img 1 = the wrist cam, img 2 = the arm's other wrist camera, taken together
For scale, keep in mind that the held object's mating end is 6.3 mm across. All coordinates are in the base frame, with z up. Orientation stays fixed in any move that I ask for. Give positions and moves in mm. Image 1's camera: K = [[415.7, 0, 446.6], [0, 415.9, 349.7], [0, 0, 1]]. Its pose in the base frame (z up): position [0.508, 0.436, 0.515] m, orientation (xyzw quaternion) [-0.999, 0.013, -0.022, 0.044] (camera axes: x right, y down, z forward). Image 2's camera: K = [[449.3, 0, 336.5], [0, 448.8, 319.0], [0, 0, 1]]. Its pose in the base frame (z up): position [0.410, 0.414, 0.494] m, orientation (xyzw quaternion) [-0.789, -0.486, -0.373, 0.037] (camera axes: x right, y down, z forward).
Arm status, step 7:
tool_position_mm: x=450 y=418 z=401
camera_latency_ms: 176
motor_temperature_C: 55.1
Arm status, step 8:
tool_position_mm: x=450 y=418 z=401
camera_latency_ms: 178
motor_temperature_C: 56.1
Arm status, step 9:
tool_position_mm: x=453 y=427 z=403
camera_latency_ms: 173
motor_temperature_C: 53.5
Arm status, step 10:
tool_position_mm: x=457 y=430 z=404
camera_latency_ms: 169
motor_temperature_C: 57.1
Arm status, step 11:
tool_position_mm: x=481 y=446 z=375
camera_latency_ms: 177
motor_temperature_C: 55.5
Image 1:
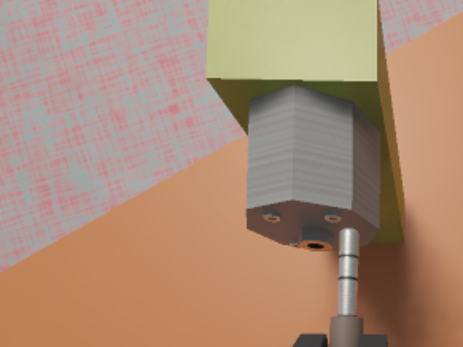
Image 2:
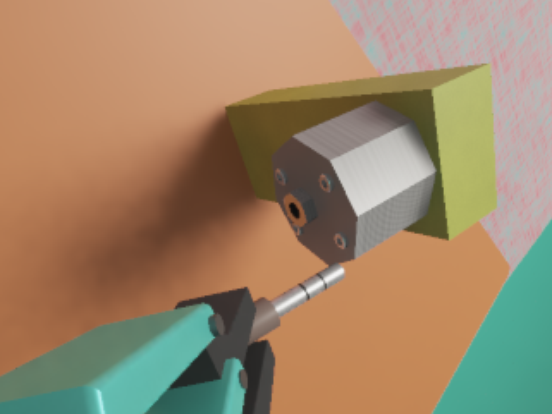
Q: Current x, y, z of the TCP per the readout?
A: x=481 y=446 z=375

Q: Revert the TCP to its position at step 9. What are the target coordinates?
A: x=453 y=427 z=403
